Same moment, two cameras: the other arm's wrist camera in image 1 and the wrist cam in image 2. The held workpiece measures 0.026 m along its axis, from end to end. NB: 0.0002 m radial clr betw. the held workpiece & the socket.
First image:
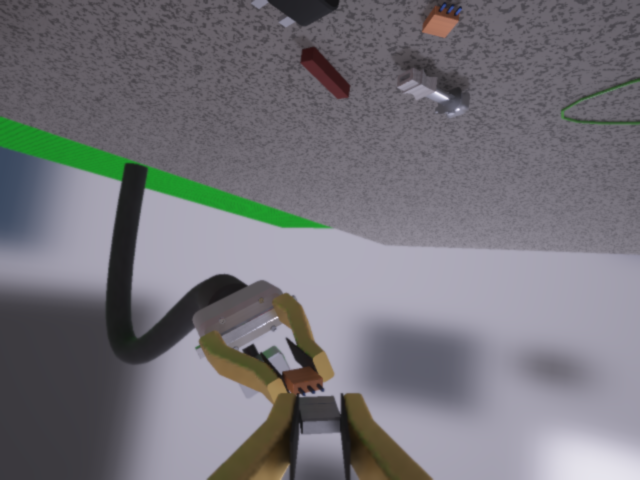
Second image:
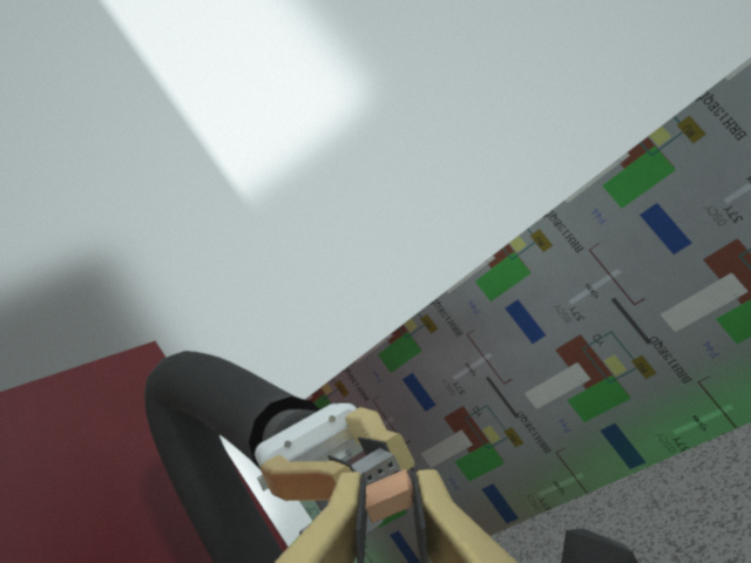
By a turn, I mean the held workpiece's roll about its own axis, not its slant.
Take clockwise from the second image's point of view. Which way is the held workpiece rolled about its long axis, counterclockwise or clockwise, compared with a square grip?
Counterclockwise
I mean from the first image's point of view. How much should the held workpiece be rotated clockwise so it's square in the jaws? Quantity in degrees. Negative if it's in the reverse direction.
-21.5
